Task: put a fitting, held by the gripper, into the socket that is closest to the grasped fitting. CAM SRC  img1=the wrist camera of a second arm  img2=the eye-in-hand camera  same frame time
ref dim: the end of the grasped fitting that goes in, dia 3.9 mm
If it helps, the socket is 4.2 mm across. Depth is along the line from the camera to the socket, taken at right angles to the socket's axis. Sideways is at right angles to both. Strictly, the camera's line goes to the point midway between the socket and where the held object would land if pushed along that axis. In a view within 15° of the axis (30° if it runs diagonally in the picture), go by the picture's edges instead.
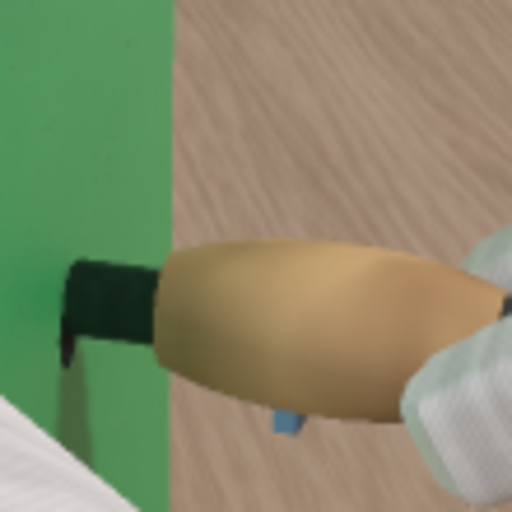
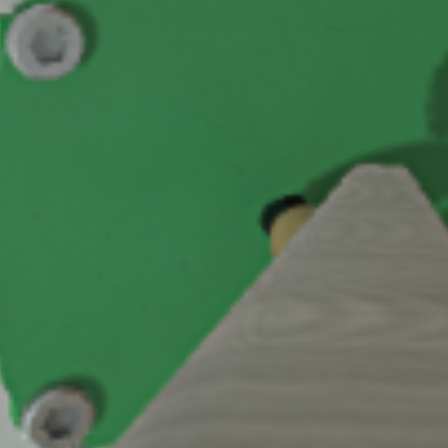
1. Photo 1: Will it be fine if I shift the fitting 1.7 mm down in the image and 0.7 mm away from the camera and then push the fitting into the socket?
Not yet. Swing the fitting's back end 2° away from the camera, pivoting on its tip. Then make that move, and slide it straight in.

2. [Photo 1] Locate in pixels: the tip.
(73,296)

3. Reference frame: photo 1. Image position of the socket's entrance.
(68,329)

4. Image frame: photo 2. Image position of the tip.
(275,216)

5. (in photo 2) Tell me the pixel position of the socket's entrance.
(290,212)

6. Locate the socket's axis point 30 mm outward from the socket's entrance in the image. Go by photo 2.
(437,320)

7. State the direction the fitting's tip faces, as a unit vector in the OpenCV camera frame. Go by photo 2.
[-0.51, -0.24, 0.82]

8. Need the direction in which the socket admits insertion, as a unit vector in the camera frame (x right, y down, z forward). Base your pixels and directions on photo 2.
[-0.50, -0.20, 0.84]

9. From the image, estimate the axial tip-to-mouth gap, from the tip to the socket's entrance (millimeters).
0.2 mm

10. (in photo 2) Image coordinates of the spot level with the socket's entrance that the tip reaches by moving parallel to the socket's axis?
(275,216)

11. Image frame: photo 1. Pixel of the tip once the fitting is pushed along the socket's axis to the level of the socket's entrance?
(68,296)

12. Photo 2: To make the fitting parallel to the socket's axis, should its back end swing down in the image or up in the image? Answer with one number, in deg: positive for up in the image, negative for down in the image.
1

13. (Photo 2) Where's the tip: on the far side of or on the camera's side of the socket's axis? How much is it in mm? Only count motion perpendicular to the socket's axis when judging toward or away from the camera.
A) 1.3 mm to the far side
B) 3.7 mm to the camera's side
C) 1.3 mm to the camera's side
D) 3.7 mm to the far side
C

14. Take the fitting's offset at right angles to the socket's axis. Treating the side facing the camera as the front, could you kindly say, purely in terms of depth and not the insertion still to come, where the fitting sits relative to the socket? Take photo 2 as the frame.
In front of it
